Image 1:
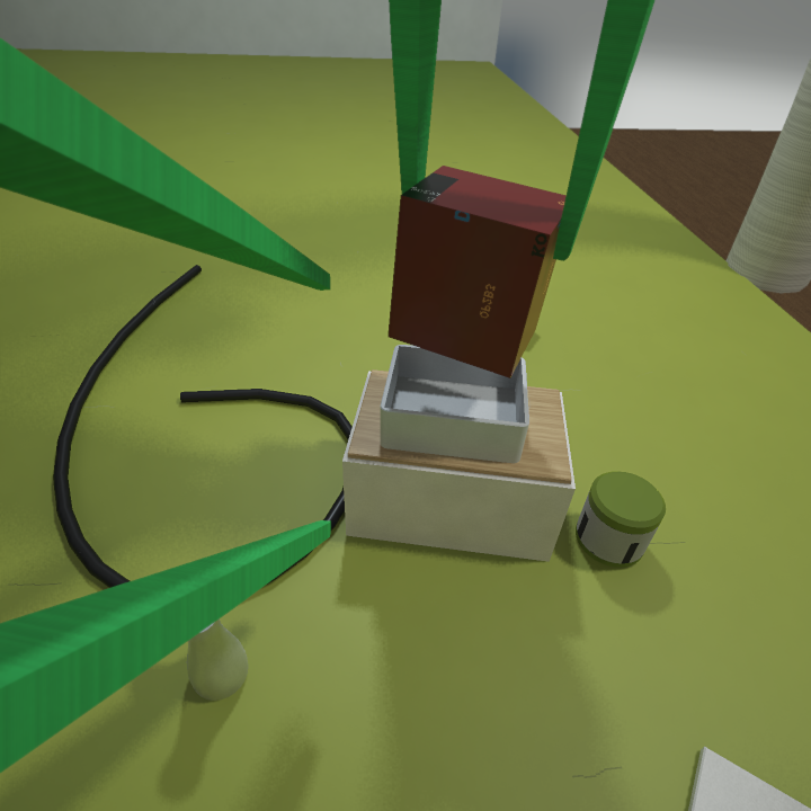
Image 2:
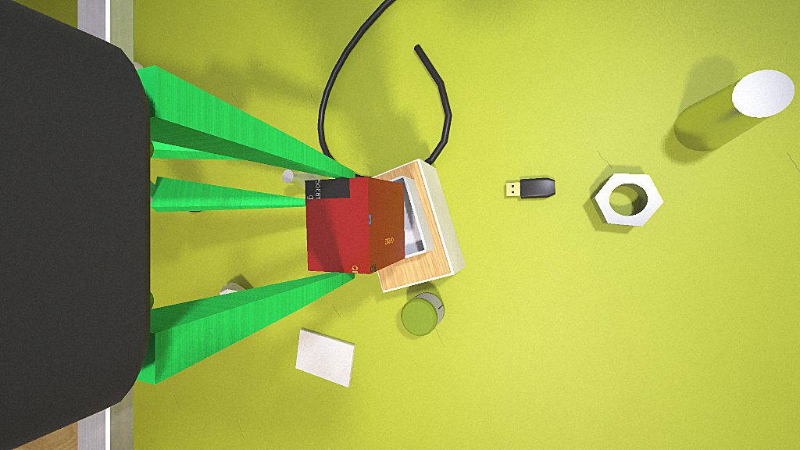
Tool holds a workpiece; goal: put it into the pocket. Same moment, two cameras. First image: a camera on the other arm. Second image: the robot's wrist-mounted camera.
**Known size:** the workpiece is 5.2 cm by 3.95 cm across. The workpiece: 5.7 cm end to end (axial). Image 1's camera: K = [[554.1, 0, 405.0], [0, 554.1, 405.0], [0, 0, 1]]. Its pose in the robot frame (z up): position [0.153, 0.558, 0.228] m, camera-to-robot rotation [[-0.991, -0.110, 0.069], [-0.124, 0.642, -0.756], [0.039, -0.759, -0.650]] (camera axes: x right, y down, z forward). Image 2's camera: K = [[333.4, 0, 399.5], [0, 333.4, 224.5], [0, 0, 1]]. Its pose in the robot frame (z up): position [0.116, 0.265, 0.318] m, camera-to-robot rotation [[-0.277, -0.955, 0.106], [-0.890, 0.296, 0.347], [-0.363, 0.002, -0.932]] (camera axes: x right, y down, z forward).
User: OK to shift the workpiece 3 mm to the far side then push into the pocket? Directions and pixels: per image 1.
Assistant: Not yet. That move goes the wrong way. Swing the workpiece's rear end 3 deg left, pivoting on its leading end. Twist it 17 deg counterclockwise, as seen from its rear end. Move the workpiece 3 mm to the near side. Then guide it straight in.
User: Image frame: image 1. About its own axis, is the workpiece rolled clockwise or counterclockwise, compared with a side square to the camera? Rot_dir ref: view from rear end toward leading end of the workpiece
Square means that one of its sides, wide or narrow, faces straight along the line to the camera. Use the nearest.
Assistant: clockwise
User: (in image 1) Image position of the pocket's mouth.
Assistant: [457, 381]
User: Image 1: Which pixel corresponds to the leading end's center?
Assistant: [464, 333]
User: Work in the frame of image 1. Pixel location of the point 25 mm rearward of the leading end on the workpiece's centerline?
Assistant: [474, 279]
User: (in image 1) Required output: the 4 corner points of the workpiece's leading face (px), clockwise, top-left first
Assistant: [425, 295], [535, 329], [510, 378], [387, 336]
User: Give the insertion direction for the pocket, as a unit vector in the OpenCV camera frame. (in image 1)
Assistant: [-0.04, 0.76, 0.65]
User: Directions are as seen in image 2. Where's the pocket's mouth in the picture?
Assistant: [387, 222]
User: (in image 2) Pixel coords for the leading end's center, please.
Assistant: [378, 221]
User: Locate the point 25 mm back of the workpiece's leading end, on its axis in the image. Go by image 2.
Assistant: [362, 223]
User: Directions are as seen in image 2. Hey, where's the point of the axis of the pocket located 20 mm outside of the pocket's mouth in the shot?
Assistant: [376, 222]
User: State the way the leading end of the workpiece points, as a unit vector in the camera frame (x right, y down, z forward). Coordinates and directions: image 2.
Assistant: [0.34, -0.06, 0.94]
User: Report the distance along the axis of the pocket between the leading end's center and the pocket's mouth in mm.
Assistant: 23 mm
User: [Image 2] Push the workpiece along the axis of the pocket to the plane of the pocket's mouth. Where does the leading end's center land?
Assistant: [390, 221]
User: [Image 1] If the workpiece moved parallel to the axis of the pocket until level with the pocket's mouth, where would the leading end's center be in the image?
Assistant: [458, 377]
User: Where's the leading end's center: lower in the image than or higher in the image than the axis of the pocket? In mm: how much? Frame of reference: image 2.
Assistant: higher, 1 mm
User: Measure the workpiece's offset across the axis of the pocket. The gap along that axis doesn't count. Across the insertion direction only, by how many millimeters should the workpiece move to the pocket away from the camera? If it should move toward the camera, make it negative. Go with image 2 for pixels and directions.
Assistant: +3 mm
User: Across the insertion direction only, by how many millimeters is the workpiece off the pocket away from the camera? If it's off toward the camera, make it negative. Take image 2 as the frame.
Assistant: -3 mm
